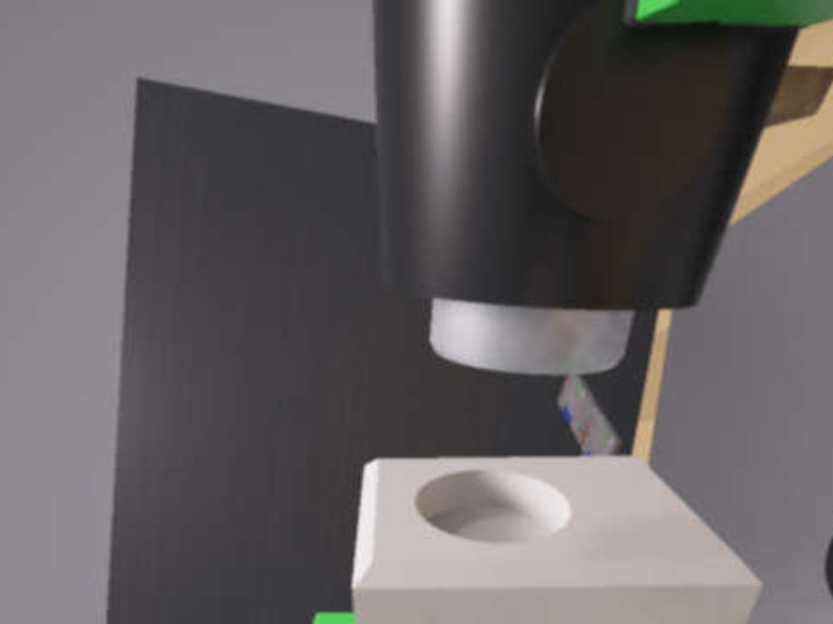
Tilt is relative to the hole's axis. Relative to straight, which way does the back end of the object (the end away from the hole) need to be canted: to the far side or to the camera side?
Camera side

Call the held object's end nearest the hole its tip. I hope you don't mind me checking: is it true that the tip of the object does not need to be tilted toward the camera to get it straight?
Yes

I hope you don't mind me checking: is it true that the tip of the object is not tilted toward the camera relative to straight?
No

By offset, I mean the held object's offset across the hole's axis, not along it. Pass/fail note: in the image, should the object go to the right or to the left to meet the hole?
To the left

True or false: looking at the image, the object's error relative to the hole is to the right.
True

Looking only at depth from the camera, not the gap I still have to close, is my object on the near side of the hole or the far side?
It's on the near side.

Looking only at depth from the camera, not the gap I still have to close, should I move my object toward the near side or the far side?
Toward the far side.

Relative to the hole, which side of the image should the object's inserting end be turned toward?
Right

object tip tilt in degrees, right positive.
-2

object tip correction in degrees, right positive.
2
